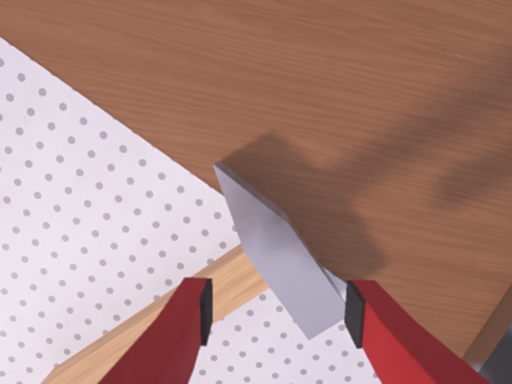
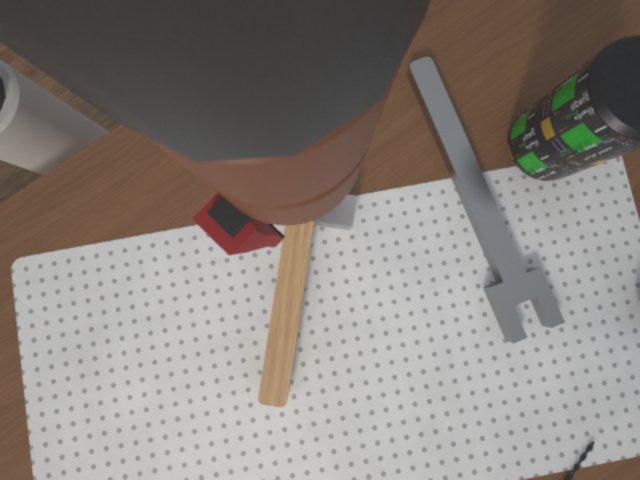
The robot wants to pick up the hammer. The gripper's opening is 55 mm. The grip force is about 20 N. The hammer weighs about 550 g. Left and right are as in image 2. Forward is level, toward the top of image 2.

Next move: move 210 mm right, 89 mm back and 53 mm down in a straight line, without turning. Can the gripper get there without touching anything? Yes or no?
No
